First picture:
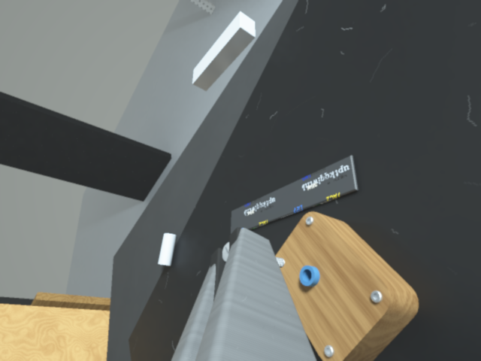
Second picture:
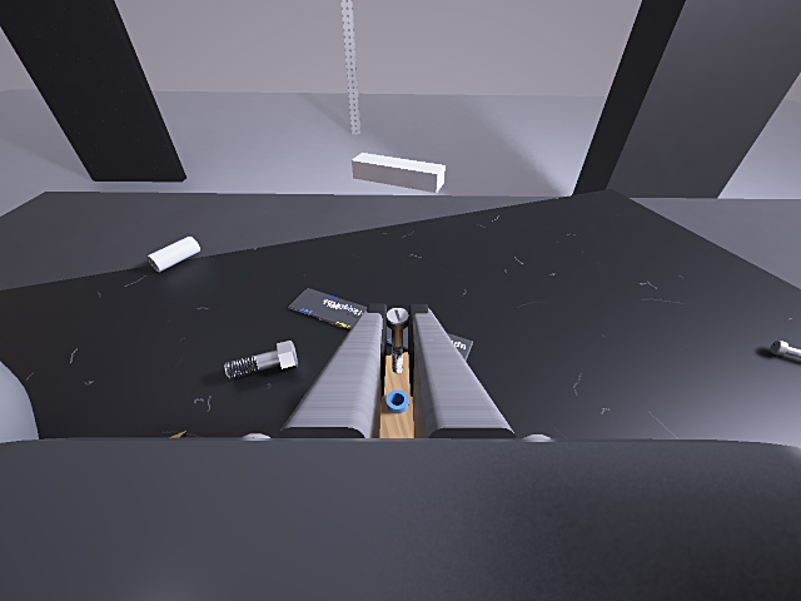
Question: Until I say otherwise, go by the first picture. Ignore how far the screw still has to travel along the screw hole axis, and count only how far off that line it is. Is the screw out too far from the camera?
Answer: Yes
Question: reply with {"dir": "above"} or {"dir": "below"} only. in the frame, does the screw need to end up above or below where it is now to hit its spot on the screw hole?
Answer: {"dir": "below"}
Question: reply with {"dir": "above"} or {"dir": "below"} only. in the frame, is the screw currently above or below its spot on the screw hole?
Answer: {"dir": "above"}
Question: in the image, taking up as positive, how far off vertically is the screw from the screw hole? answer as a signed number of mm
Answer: +3 mm
